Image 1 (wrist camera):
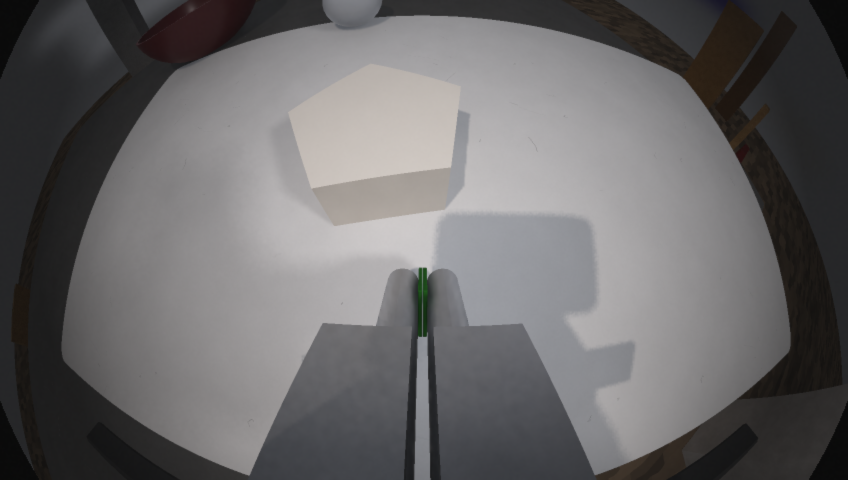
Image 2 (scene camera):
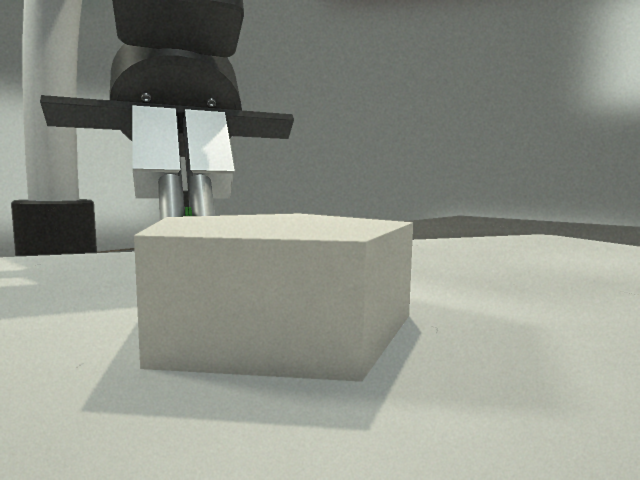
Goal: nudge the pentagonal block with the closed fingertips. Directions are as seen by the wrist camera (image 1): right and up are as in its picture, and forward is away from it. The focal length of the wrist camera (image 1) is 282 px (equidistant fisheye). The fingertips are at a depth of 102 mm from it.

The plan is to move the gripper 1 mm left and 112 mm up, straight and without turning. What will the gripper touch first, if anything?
The pentagonal block

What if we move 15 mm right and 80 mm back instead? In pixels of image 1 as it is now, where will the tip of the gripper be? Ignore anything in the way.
[565, 419]

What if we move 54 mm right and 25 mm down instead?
[554, 343]

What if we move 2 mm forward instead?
[422, 288]

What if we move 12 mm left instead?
[389, 288]
